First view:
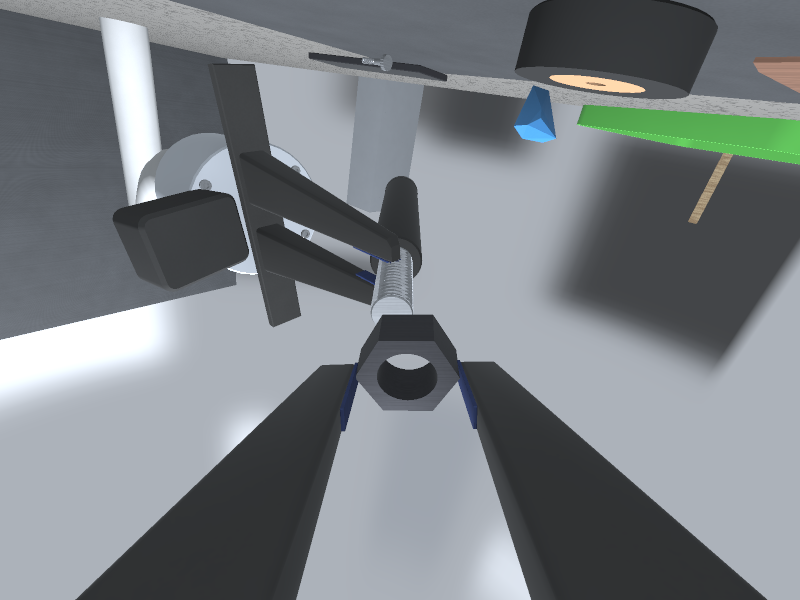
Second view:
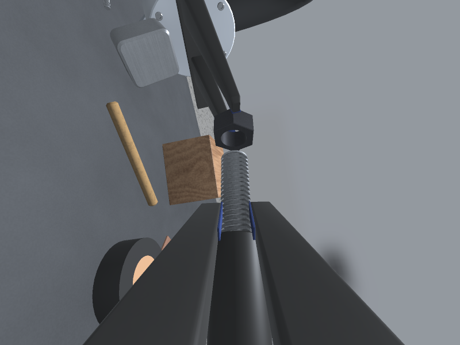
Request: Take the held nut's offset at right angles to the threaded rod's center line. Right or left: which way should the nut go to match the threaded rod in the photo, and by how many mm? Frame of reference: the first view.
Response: Left, 4.5 mm
